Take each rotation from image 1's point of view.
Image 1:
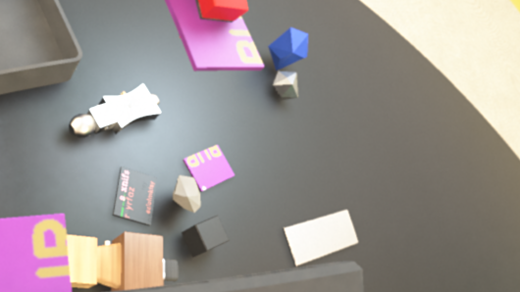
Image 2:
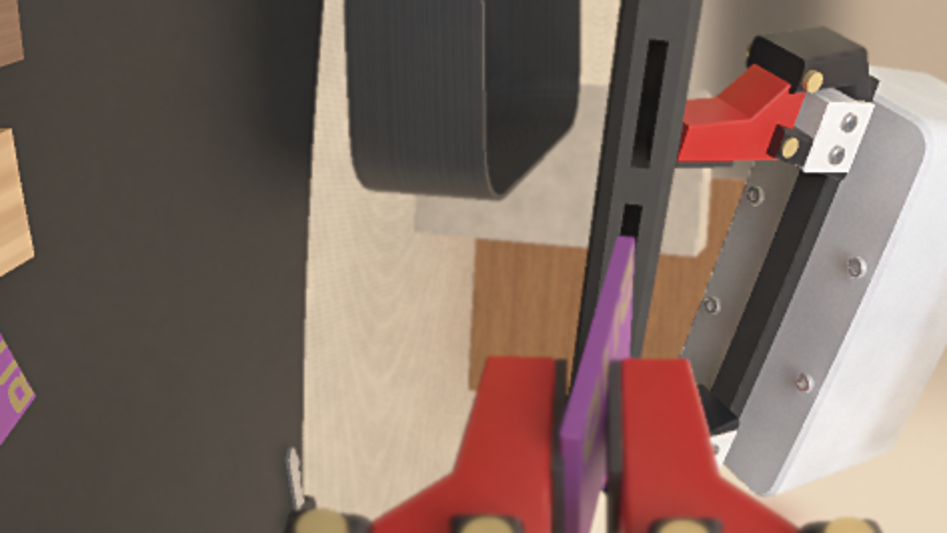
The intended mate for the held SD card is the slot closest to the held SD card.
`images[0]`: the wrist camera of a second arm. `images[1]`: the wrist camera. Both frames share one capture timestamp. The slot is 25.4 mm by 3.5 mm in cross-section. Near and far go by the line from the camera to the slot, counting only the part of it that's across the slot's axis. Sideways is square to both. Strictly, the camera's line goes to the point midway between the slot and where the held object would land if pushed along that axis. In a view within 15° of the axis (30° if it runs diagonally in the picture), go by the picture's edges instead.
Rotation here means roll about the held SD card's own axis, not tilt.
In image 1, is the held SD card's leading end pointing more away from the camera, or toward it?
Toward
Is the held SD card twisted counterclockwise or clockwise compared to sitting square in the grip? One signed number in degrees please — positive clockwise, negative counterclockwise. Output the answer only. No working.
1
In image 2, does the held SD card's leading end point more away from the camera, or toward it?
Away
